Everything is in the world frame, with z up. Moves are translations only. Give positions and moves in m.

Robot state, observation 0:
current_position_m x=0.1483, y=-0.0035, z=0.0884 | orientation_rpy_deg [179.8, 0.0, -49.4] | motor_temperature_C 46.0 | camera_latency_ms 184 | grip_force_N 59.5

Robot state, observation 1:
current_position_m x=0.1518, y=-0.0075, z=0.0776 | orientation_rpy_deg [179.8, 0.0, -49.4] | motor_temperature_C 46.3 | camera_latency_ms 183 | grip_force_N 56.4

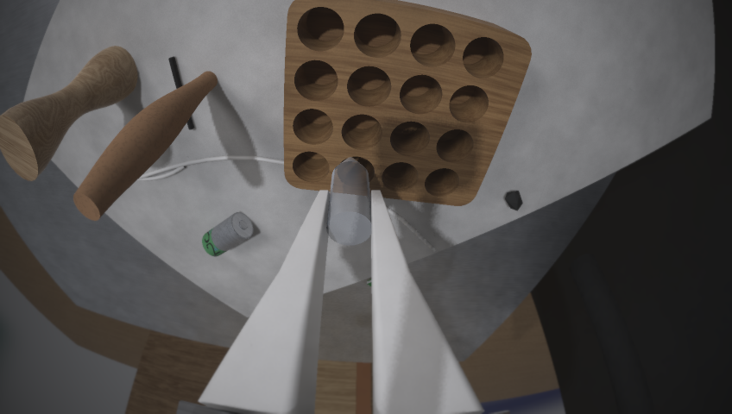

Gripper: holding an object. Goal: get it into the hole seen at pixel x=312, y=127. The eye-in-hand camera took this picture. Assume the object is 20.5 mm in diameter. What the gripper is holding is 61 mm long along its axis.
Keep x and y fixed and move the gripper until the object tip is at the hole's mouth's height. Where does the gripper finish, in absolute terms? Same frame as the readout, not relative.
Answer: x=0.1518, y=-0.0075, z=0.0761
